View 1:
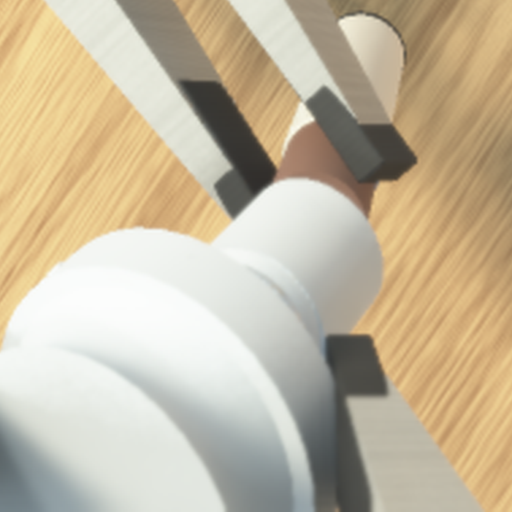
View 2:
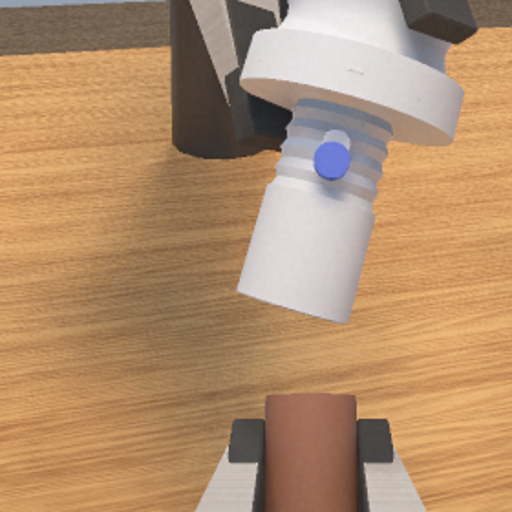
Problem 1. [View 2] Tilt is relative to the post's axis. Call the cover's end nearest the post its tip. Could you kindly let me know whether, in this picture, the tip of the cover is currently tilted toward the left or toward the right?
The tip is tilted toward the left.

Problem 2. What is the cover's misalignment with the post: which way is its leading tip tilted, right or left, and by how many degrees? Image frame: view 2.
Left, 16 degrees

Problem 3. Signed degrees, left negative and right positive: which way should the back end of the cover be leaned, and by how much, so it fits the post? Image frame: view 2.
-16°

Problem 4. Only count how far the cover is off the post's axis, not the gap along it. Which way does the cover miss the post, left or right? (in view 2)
left

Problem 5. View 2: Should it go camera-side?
No.

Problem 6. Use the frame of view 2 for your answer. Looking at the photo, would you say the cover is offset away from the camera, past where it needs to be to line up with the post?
No

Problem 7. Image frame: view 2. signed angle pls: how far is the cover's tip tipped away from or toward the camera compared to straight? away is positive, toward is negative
+10°

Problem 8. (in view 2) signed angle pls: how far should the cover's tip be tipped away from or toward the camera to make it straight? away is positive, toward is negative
-10°
